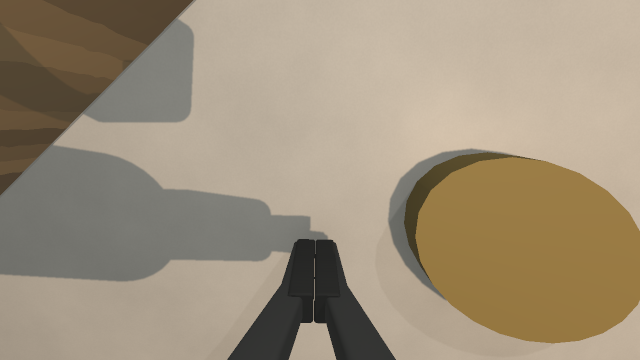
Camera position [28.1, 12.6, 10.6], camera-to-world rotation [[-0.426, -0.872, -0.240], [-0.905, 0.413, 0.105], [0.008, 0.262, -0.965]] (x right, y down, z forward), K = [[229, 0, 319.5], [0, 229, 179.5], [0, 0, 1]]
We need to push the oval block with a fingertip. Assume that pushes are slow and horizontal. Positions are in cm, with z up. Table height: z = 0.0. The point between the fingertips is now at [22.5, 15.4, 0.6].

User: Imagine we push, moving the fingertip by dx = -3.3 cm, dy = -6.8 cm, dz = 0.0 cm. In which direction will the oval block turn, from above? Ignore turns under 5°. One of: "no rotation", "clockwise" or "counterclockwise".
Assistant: no rotation

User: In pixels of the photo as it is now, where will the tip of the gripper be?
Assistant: [466, 251]

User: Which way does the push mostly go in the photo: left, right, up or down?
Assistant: right
